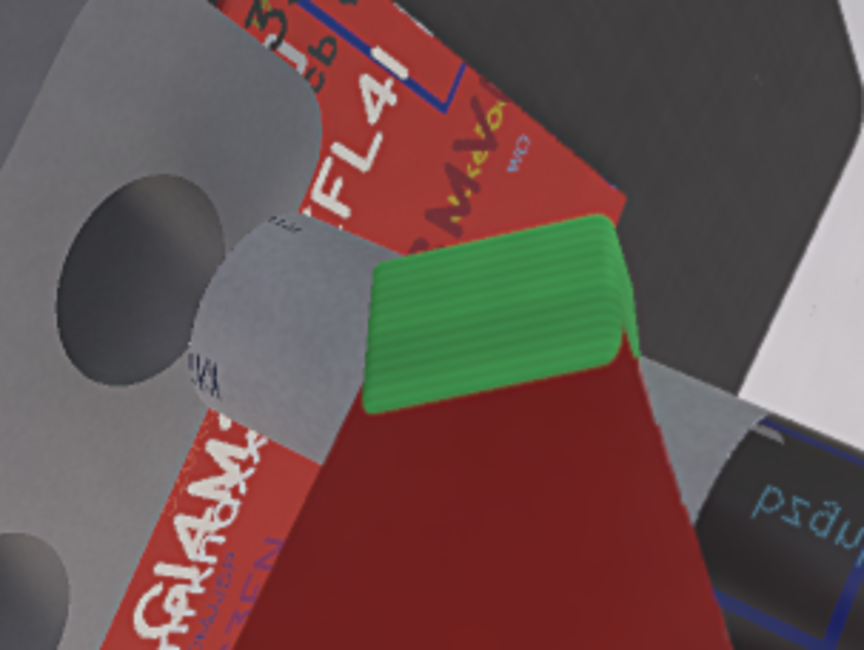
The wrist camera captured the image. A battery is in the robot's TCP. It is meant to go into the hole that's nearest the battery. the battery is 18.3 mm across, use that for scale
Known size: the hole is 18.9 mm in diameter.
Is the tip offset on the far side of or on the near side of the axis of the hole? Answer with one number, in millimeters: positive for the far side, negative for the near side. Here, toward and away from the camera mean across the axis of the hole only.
3.8

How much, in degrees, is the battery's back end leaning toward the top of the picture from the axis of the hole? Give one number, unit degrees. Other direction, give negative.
-3

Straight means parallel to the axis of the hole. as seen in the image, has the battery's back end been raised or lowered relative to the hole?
it's been lowered.

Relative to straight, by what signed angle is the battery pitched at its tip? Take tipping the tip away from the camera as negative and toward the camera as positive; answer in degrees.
+5°

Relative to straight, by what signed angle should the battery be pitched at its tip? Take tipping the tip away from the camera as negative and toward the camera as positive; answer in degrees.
-5°
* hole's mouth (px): (145, 281)
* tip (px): (262, 312)
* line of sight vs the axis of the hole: 47°
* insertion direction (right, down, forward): [-0.84, -0.27, 0.47]
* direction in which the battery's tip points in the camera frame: [-0.85, -0.34, 0.40]
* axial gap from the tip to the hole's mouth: 10.0 mm
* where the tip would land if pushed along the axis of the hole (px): (178, 280)
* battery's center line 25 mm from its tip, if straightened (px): (503, 404)
